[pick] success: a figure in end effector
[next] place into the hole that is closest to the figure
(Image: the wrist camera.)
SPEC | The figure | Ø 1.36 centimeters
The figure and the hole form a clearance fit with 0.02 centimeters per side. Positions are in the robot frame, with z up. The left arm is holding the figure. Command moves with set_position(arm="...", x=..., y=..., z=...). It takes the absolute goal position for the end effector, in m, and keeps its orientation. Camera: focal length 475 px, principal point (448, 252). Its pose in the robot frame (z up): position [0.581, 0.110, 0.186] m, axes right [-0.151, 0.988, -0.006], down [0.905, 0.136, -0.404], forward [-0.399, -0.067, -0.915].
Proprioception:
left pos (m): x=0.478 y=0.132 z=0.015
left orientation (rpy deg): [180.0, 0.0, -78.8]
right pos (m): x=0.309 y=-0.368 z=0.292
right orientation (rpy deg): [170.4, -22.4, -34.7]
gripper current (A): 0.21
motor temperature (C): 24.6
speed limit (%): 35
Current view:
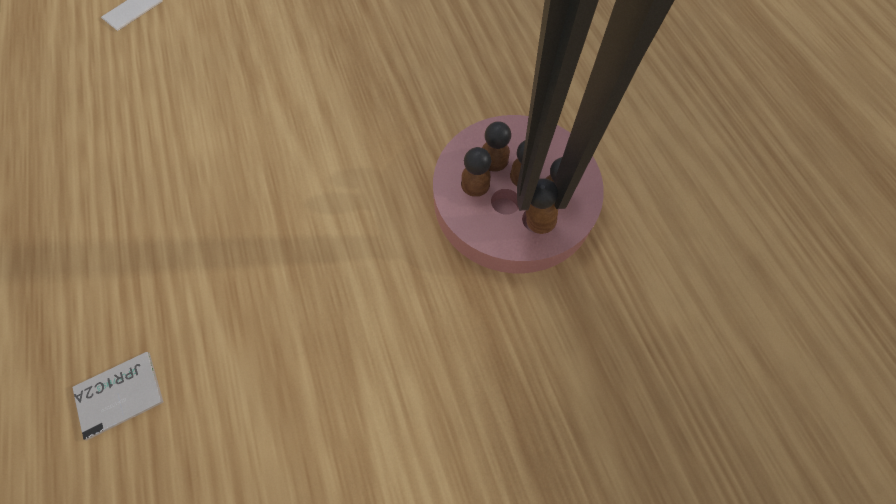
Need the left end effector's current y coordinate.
0.132

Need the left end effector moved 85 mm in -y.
set_position(arm="left", x=0.478, y=0.047, z=0.015)

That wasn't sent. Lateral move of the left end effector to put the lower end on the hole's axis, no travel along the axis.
set_position(arm="left", x=0.476, y=0.130, z=0.015)
